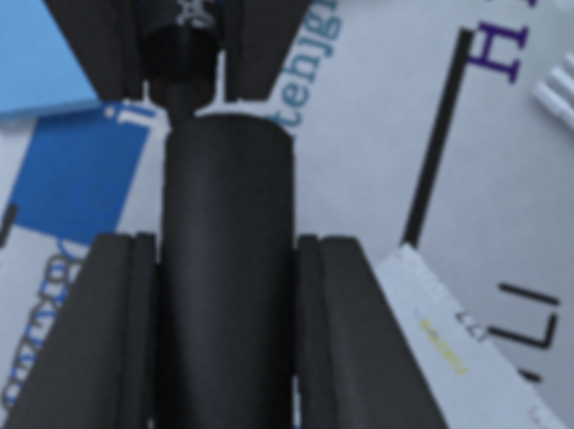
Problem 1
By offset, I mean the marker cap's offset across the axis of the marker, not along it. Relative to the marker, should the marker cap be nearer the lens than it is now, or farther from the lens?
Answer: Farther
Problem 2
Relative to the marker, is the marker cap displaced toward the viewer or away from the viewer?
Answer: Toward the viewer
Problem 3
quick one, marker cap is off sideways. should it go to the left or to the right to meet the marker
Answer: to the left
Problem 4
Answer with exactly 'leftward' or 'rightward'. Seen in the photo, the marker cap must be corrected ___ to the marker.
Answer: leftward
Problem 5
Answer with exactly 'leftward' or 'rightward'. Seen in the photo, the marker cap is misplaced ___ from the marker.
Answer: rightward
